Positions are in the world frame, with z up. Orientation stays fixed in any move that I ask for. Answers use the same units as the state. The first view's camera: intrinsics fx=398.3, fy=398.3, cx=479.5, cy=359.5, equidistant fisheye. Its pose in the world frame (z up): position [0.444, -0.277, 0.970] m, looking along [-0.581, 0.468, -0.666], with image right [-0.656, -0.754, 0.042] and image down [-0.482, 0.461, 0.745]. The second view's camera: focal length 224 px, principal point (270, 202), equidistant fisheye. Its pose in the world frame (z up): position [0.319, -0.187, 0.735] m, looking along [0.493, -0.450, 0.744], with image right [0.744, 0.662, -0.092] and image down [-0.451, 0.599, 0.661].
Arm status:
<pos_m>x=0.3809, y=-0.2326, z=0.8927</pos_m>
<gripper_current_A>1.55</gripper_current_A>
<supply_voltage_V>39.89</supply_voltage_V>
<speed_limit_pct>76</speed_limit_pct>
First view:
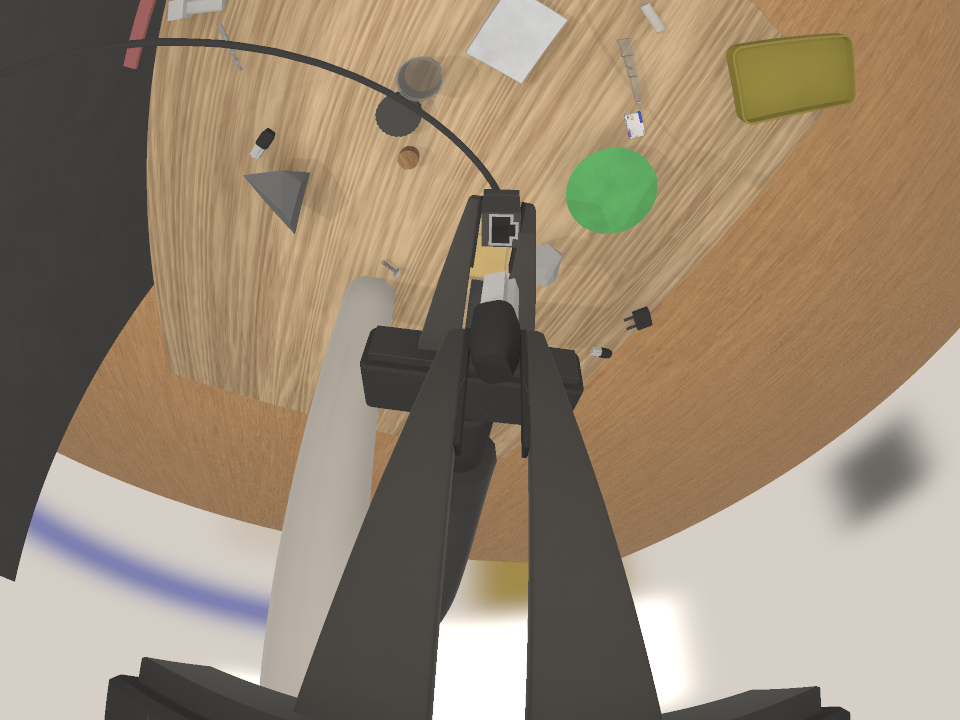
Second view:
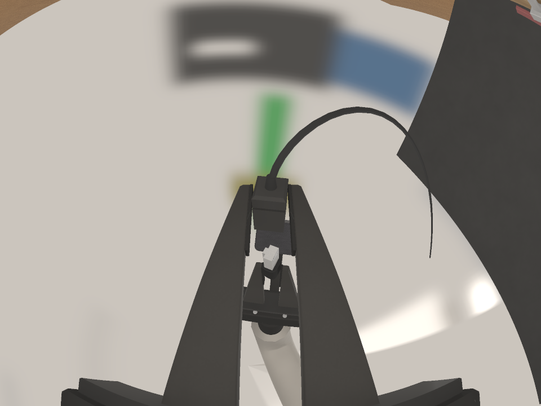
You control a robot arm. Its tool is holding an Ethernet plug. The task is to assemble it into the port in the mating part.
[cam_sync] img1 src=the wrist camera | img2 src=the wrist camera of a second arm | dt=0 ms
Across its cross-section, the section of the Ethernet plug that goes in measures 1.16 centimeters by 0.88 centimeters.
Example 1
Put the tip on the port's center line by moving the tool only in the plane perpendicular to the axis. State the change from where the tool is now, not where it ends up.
x=-0.0020, y=0.0018, z=0.0000
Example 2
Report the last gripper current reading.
1.55 A
